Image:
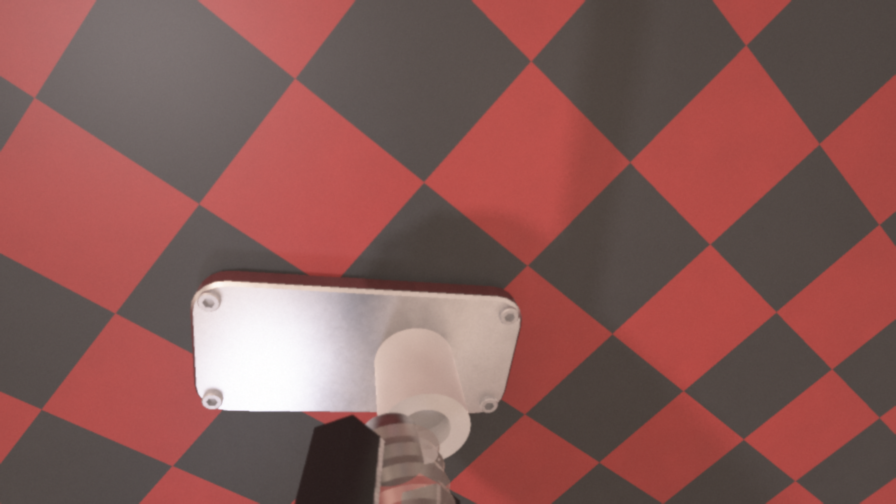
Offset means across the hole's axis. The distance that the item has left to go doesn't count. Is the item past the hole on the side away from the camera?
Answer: No
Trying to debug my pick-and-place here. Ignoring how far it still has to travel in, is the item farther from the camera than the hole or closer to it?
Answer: Closer
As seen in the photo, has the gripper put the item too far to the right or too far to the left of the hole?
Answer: It has put it too far to the left.
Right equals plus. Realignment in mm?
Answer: 9 mm
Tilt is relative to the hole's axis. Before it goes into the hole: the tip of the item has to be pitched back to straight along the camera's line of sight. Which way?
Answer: Away from the lens
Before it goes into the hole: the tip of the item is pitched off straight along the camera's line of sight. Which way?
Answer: Toward the lens
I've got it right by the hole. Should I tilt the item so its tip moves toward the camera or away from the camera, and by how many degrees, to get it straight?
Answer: Tip away from the camera, 7.6°
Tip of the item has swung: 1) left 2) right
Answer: 1
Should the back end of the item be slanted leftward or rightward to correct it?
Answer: It should be slanted leftward.
